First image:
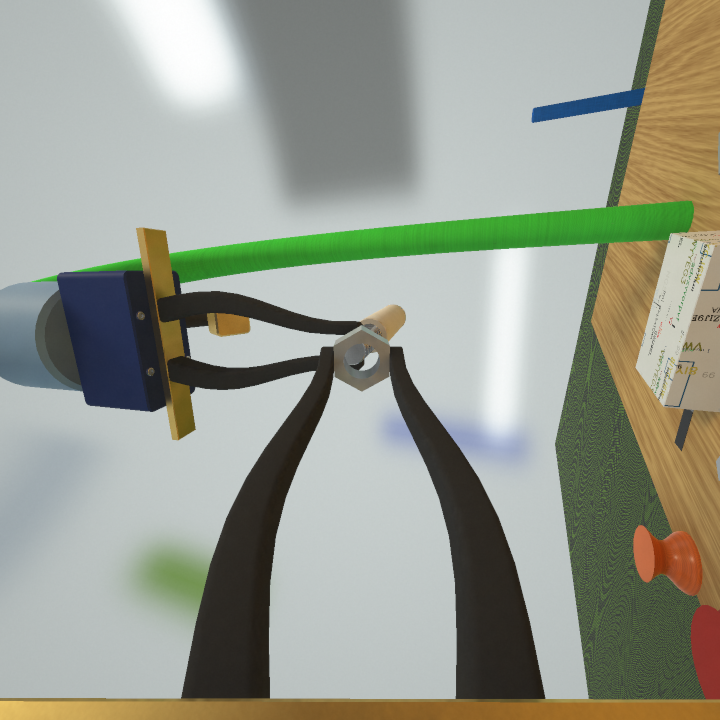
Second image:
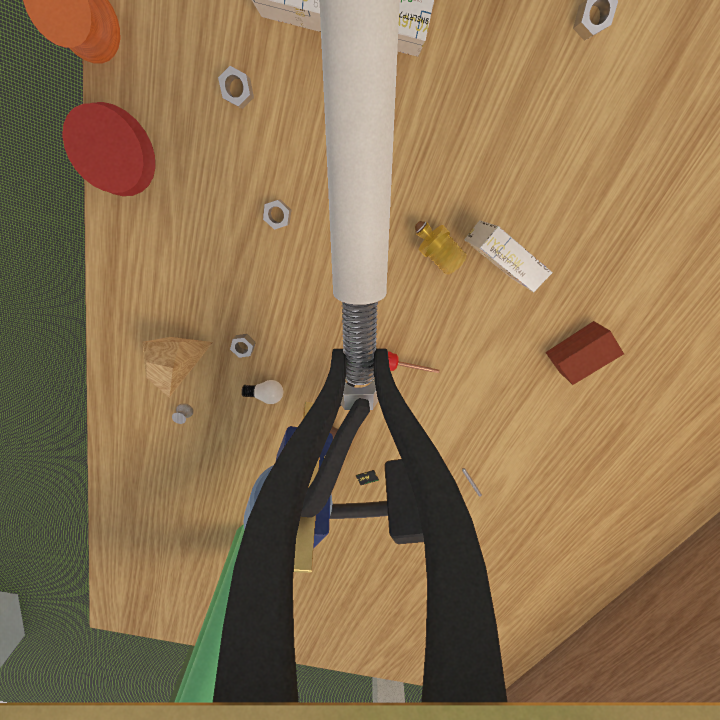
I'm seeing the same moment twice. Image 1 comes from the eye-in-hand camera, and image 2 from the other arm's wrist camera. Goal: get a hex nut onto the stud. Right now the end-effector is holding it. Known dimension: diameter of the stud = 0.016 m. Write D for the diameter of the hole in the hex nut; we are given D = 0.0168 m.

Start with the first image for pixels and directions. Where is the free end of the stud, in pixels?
(350, 350)
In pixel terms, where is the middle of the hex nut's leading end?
(361, 354)
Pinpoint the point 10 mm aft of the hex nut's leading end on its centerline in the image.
(361, 359)
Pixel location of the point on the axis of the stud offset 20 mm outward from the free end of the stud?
(338, 360)
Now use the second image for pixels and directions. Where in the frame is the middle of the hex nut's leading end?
(358, 374)
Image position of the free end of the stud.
(359, 376)
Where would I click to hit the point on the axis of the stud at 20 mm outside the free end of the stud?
(359, 406)
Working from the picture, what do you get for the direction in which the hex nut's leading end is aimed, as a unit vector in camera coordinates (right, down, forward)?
[0.01, -0.66, -0.75]
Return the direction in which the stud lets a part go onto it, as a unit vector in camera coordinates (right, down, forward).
[0.00, -0.83, -0.56]
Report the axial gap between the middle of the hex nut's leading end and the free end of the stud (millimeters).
4.2 mm
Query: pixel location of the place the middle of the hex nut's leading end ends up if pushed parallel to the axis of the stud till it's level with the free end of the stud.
(358, 368)
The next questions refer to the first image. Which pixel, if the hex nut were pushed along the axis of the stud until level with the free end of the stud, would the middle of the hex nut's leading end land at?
(363, 352)
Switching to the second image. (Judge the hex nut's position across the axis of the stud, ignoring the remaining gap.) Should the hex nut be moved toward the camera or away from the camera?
toward the camera
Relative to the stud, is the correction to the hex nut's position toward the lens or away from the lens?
Toward the lens
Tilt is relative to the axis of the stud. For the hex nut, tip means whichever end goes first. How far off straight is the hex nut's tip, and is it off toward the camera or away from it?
14°, toward the camera
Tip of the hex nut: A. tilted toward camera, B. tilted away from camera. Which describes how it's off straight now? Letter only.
A
